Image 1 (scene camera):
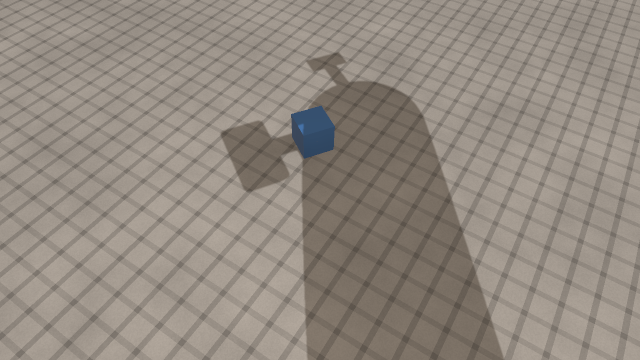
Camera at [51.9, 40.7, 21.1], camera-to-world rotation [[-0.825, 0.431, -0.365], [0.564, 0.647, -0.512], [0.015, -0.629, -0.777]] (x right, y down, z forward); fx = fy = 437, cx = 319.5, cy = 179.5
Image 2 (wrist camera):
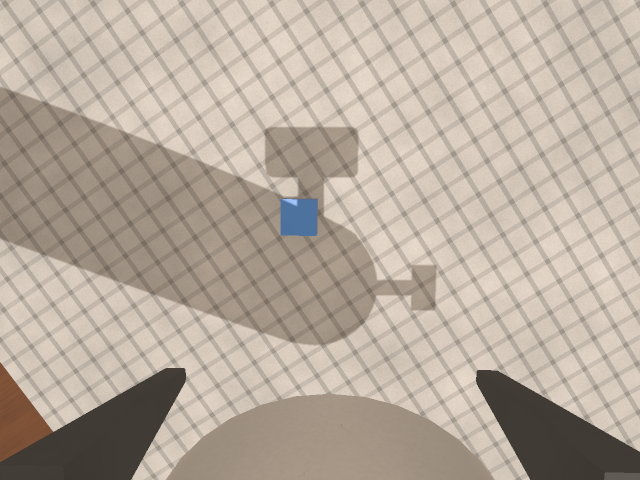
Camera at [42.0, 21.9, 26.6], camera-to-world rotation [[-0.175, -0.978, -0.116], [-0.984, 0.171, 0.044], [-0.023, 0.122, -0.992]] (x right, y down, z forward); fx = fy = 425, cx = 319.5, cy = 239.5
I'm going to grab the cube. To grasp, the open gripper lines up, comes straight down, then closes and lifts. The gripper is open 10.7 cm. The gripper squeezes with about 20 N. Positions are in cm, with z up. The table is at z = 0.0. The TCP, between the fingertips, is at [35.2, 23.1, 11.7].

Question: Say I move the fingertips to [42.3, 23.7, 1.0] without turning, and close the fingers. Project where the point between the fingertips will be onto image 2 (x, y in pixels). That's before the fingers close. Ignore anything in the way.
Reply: [299, 188]

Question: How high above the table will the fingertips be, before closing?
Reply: 1.0 cm

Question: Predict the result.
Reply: The fingers miss it, and close on air.

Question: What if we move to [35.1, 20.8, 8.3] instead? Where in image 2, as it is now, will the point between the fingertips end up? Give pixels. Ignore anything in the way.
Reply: [380, 338]

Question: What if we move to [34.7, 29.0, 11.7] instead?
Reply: [176, 413]

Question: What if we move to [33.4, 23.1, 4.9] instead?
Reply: [335, 351]

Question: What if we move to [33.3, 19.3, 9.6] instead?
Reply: [426, 382]

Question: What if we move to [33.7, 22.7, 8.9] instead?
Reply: [344, 378]

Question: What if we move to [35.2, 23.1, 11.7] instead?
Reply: [330, 377]

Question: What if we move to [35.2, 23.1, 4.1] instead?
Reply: [329, 314]
